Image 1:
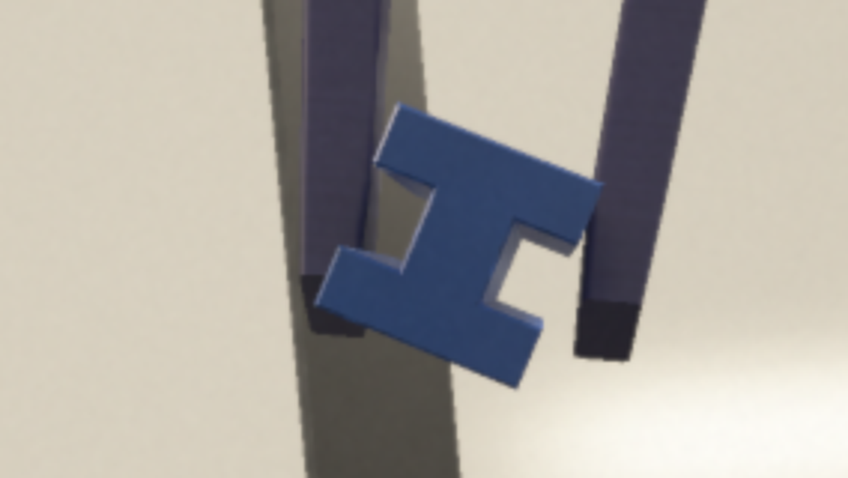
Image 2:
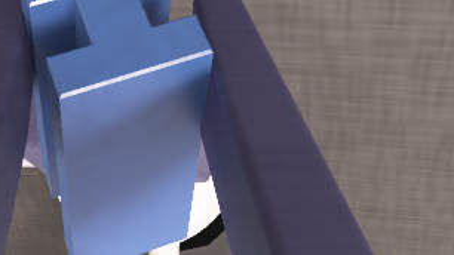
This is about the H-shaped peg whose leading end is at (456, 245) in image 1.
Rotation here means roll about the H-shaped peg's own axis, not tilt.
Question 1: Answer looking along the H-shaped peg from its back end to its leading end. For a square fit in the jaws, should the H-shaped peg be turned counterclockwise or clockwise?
clockwise
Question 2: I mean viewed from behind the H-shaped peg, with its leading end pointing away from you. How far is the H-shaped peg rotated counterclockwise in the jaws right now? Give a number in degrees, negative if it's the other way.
17
